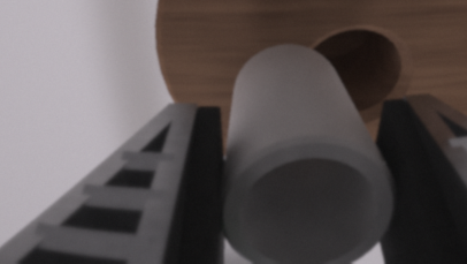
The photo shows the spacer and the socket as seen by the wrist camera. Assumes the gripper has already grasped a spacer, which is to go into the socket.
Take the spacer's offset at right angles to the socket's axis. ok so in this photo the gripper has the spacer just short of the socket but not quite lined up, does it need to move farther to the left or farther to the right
farther to the right

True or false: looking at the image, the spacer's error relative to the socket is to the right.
False

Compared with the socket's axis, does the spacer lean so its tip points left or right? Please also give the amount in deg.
left, 3°

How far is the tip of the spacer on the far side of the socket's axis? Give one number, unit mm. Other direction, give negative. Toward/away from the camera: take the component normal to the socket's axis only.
-3.7

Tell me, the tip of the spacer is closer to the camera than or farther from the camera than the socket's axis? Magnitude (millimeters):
closer, 3.7 mm

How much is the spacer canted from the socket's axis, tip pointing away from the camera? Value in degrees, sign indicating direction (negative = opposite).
16

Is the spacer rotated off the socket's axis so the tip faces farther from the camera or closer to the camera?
farther

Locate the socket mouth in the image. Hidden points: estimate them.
(353, 79)

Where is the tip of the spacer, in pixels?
(287, 95)

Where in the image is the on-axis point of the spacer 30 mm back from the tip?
(308, 210)

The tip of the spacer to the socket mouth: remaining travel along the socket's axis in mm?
4.8 mm

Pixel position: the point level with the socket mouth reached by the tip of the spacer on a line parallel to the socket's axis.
(285, 77)
